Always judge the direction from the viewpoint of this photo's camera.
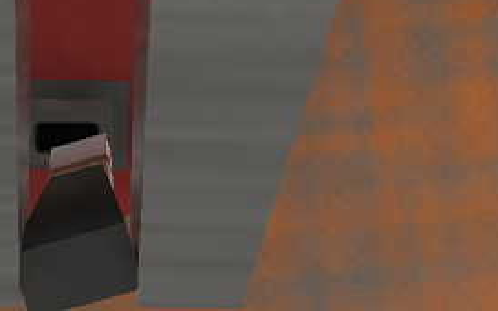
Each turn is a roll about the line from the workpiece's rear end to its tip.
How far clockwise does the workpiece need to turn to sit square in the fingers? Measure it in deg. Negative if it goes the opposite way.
17.2
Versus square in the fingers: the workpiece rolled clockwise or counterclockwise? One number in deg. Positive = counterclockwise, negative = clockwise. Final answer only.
17.2
